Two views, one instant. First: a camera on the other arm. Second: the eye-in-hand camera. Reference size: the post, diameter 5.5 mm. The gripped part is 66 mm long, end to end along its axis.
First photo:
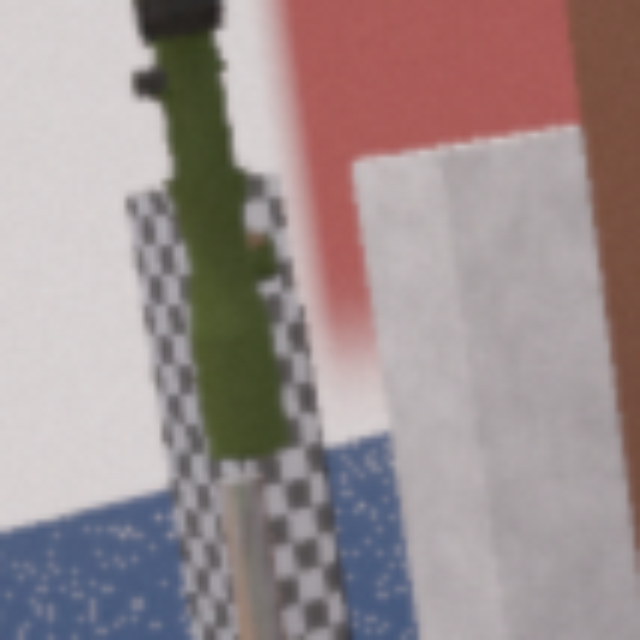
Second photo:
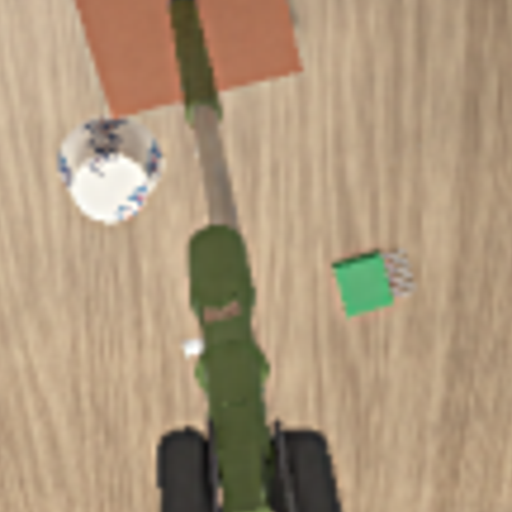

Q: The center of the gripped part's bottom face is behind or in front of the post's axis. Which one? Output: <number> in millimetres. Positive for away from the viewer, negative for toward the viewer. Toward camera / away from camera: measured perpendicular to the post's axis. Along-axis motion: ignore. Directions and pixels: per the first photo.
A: 2.8
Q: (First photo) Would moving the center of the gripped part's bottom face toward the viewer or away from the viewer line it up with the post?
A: Toward
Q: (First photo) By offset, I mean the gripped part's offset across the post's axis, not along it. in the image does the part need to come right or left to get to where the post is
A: left
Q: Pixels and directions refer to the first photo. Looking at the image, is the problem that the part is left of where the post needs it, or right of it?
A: It's right of it.
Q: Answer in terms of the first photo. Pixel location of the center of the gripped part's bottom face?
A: (250, 453)
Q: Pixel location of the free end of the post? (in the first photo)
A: (238, 478)
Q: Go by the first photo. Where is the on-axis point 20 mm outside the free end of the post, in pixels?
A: (213, 310)
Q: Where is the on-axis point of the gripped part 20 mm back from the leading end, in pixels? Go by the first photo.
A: (223, 287)
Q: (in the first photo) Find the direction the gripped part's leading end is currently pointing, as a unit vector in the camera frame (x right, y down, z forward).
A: [0.16, 0.98, 0.08]
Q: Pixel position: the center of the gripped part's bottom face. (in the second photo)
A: (216, 250)
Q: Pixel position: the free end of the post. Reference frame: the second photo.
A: (230, 254)
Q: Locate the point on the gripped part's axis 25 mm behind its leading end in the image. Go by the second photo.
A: (227, 336)
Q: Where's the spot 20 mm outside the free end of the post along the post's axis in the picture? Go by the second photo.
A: (241, 319)
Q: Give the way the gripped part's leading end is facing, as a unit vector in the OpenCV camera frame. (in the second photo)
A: [0.00, -0.65, 0.76]
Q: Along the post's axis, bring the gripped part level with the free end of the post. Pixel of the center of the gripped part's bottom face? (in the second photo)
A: (215, 243)
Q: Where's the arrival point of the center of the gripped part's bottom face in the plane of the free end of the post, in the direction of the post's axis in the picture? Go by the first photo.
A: (253, 471)
